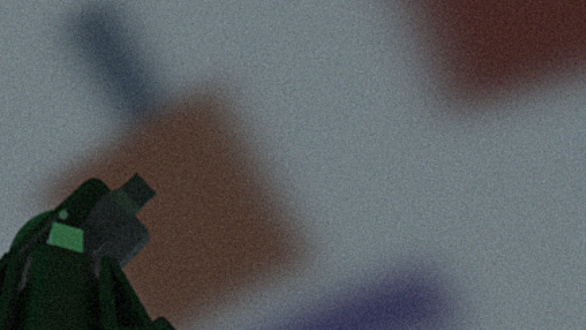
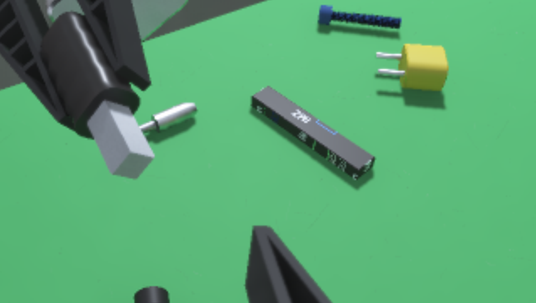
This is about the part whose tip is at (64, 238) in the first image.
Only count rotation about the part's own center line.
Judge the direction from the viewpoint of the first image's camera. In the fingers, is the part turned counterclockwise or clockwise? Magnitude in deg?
Clockwise, 14°
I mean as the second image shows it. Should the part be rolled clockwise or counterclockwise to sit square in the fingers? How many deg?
Clockwise, 14°
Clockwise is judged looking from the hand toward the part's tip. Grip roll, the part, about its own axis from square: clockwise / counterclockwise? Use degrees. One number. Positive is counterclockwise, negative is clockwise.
-14
